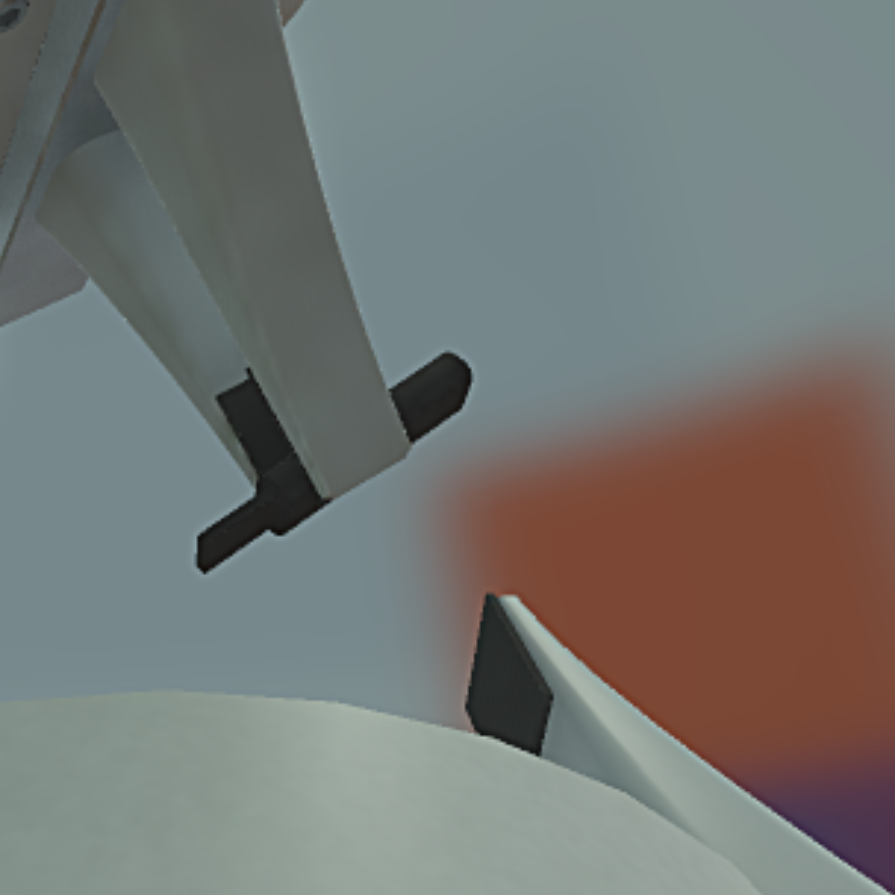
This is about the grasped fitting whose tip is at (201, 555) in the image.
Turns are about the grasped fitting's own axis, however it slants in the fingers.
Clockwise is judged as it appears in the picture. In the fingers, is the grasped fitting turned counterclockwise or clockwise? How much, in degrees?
31 degrees counterclockwise
